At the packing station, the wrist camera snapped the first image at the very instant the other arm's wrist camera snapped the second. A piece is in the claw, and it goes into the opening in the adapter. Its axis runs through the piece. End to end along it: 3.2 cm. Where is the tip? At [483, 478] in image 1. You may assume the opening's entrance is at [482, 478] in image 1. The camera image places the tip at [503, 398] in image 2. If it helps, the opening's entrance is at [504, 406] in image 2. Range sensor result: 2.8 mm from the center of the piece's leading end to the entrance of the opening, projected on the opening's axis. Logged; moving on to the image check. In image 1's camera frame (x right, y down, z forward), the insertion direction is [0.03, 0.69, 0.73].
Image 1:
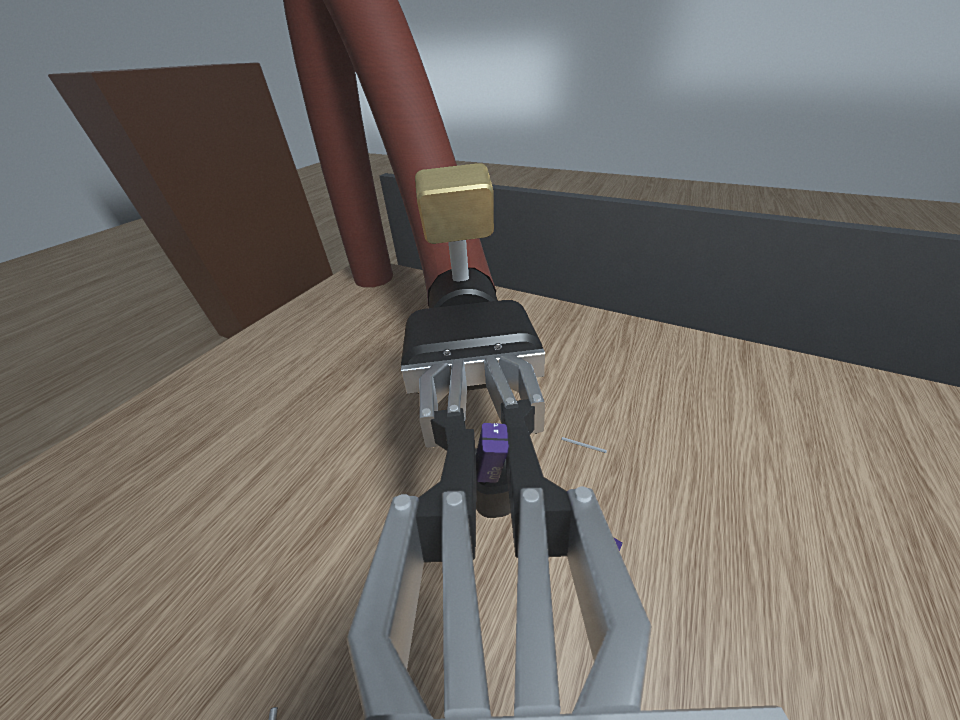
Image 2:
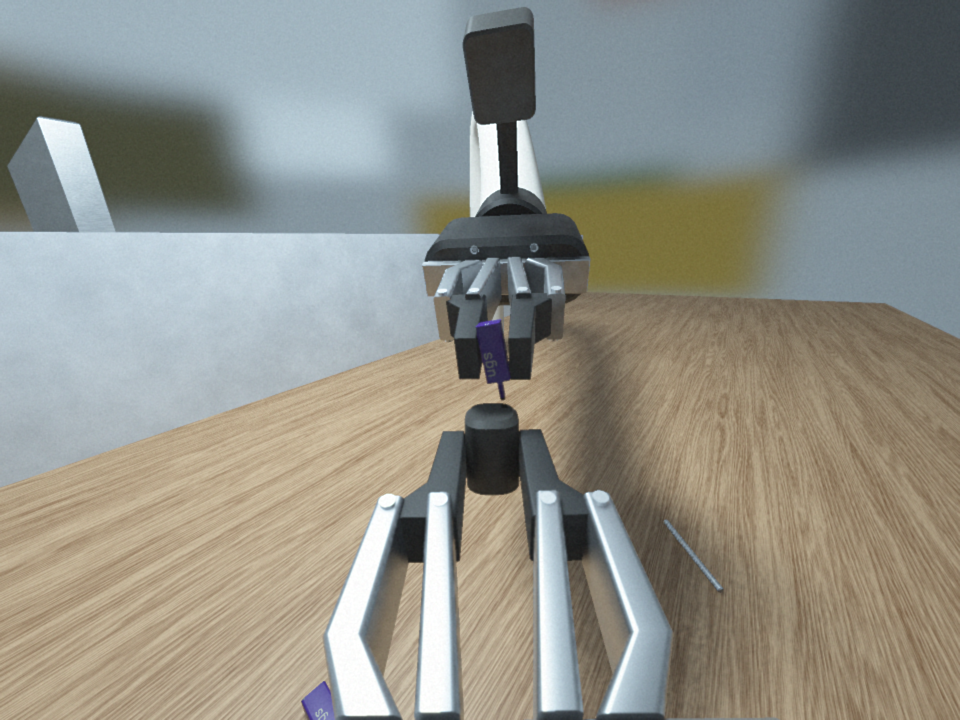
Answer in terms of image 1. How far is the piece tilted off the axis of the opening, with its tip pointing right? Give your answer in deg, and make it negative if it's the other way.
-10
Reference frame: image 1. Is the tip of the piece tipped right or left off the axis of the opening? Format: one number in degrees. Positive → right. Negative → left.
-10
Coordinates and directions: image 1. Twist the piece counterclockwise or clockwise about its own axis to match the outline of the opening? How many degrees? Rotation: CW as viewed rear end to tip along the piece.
counterclockwise, 6°
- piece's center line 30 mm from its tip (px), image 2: [489, 327]
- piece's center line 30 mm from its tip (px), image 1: [494, 440]
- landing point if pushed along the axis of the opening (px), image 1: [484, 481]
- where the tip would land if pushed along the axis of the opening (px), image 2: [503, 405]
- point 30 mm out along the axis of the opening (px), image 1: [479, 442]
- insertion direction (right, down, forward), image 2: [0.03, 0.97, 0.23]
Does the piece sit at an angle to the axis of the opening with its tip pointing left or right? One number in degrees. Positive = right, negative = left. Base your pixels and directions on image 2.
10
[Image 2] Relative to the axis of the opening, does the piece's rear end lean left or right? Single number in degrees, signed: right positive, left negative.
-10
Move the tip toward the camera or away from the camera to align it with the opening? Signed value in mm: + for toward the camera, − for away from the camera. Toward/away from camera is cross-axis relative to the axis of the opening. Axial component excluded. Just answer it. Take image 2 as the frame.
1
